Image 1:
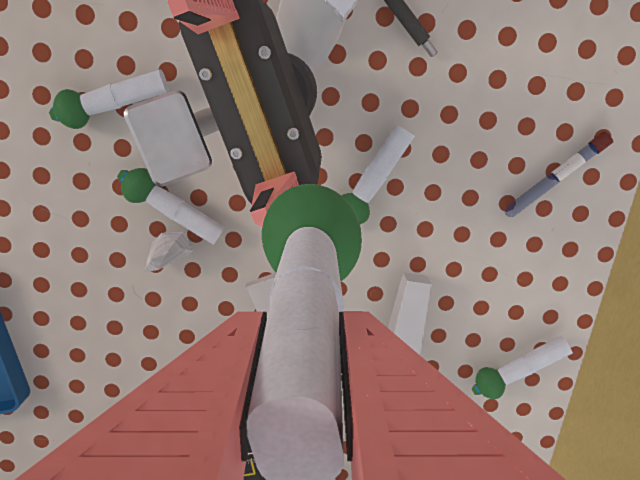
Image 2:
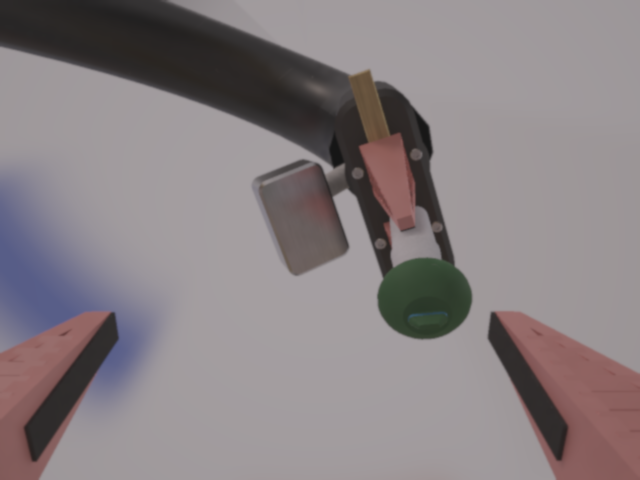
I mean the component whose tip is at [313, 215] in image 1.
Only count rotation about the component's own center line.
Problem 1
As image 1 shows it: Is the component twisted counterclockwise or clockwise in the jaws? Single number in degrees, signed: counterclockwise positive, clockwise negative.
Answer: 10
